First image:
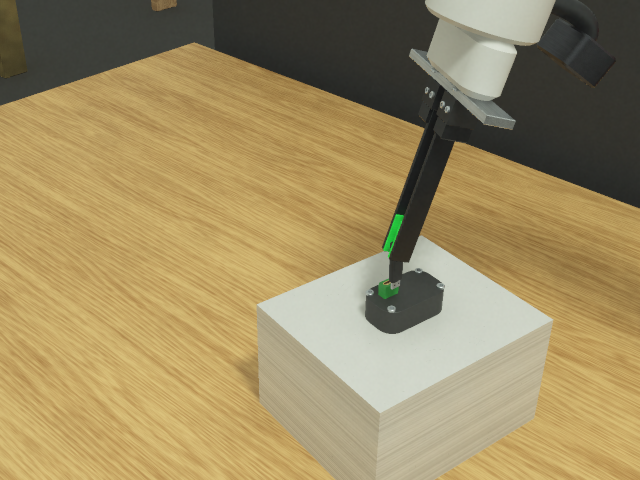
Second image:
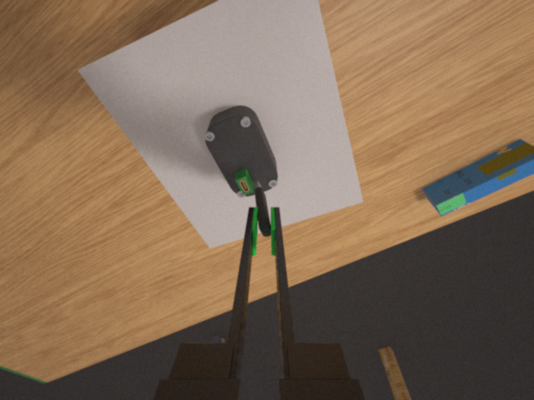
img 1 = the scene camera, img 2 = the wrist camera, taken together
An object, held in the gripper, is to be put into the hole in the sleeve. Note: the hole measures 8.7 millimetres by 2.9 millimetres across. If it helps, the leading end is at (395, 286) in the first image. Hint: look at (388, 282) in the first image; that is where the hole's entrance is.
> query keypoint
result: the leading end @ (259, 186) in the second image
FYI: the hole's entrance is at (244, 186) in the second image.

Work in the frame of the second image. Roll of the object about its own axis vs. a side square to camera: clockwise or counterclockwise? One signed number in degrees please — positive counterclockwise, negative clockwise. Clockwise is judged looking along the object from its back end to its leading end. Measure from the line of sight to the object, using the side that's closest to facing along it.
15
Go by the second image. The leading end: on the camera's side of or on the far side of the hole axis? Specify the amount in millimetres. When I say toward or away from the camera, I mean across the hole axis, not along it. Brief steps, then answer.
The second image: leading end at (259, 186), hole at (244, 186)
The first image: leading end at (395, 286), hole at (388, 282)
Let g be the gap along the axis, d the offset away from the second image's camera, and s the offset to the right in the second image
s ≈ 9.6 mm
In the second image it looks -0.5 mm out along the axis: 0.56 g + 0.83 d - 0.04 s = -0.5
In the first image it looks -3.0 mm out along the axis: 0.82 g - 0.19 d - 0.54 s = -3.0
Solving: g = 2.3 mm, d = -1.7 mm
=> 1.7 mm to the camera's side
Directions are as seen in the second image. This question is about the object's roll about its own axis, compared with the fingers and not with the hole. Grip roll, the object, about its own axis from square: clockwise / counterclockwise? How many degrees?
20° counterclockwise
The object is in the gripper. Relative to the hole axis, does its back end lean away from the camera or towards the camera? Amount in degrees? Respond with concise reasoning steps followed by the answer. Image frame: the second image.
If it were straight, the object would be seen about 34° from end-on
It's seen about 38° from end-on
Its back end leans 38 - 34 = 4° away from the camera, so its leading end points towards the camera
=> 4° away
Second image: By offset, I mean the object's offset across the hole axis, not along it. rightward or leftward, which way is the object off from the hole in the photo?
rightward
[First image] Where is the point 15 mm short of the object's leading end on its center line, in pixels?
(395, 270)
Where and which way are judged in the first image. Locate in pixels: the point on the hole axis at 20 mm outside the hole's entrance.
(390, 259)
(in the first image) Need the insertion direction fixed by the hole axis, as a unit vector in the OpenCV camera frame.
[-0.01, 0.84, 0.54]
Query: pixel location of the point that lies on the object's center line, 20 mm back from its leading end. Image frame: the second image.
(261, 206)
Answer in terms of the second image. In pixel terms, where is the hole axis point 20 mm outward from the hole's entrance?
(243, 204)
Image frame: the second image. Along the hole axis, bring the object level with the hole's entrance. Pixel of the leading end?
(259, 184)
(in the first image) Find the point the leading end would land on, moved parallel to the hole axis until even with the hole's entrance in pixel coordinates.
(395, 289)
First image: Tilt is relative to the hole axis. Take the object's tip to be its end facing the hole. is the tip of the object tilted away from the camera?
yes
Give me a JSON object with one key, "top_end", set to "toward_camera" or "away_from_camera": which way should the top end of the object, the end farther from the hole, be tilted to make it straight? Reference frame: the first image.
{"top_end": "away_from_camera"}
